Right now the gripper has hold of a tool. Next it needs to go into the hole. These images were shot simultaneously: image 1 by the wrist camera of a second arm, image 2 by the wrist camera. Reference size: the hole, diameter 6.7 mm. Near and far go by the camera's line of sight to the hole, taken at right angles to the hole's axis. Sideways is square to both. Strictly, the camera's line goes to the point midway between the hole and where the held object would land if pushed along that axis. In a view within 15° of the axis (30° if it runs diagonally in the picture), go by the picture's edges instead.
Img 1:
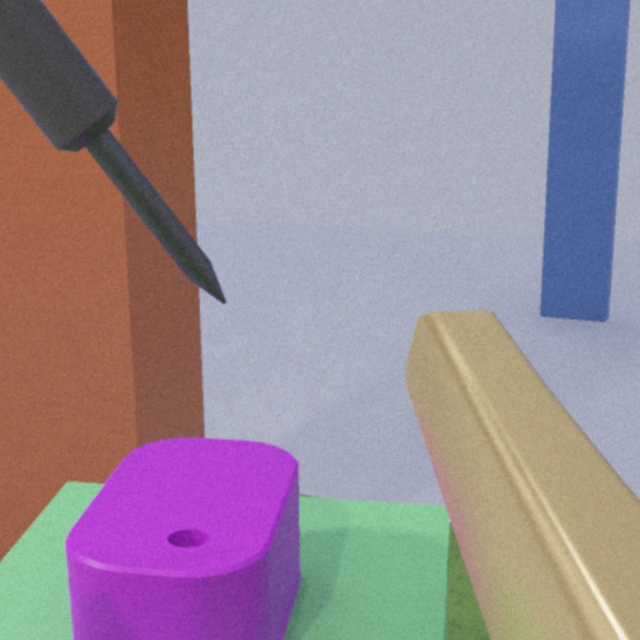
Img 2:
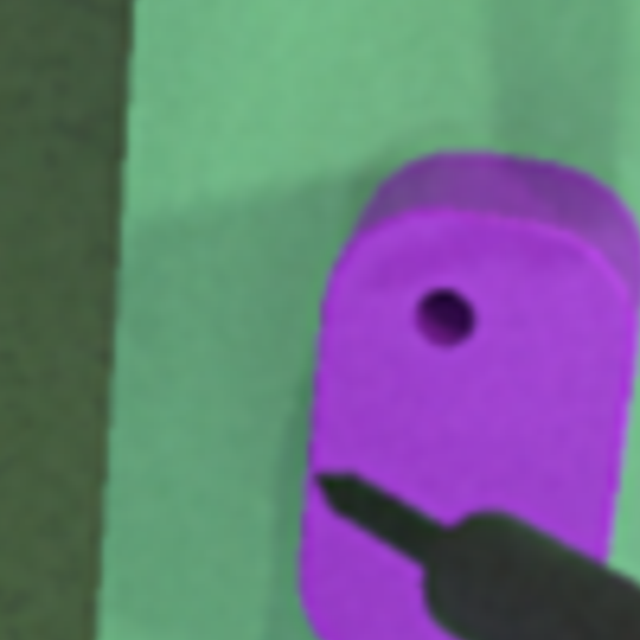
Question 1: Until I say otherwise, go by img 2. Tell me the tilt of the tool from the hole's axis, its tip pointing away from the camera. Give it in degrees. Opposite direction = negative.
20.4
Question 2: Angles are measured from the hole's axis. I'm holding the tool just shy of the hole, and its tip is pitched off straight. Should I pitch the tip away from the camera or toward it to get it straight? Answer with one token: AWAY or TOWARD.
TOWARD
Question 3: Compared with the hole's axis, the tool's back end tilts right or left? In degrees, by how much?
Right, 28.4°
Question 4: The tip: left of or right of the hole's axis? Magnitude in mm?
Left, 5.6 mm
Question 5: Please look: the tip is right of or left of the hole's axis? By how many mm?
Left, 5.6 mm
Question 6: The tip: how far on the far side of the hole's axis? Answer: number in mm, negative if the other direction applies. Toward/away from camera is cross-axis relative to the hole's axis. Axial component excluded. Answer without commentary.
4.6
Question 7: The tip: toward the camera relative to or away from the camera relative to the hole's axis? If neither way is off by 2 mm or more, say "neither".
Away
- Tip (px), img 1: (225, 303)
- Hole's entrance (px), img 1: (188, 538)
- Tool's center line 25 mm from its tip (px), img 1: (123, 171)
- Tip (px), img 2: (315, 475)
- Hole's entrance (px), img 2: (444, 318)
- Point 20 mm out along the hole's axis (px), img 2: (418, 386)
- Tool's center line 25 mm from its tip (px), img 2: (437, 547)
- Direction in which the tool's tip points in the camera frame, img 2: [-0.56, -0.23, 0.80]
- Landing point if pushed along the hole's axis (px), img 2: (379, 334)
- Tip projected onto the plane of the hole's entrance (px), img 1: (232, 533)
